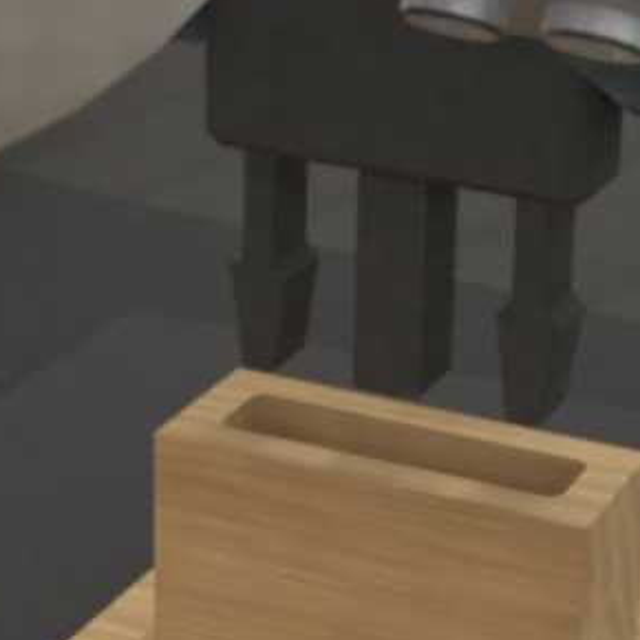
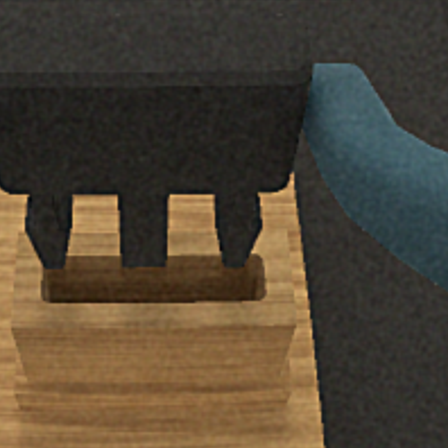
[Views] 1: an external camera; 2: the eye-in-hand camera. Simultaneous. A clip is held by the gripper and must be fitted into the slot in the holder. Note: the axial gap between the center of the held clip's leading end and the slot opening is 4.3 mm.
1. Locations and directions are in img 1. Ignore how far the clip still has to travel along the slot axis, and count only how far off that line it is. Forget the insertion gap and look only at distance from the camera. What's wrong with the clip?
Too far from the camera.
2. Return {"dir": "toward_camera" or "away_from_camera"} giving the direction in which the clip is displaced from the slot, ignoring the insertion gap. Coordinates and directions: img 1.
{"dir": "away_from_camera"}
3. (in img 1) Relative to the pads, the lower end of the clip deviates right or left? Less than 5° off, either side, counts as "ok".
ok
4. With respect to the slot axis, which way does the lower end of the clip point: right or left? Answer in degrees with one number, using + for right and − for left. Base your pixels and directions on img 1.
0
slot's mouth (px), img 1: (402, 443)
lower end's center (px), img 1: (402, 381)
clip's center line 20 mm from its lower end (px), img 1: (409, 155)
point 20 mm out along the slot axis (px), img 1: (409, 217)
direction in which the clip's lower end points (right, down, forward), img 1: [-0.05, 0.94, 0.33]
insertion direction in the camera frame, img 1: [-0.05, 0.94, 0.33]
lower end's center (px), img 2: (143, 247)
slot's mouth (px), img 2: (153, 278)
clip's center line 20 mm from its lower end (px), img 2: (143, 162)
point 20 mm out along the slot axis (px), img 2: (154, 200)
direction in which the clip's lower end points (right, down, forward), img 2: [0.01, 0.70, 0.71]
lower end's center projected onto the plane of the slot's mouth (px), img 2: (143, 262)
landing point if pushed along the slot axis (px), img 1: (400, 428)
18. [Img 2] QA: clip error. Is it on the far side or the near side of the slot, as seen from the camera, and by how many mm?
Far side, 2.5 mm
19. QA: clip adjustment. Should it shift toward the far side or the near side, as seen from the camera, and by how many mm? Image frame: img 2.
Near side, 2.5 mm
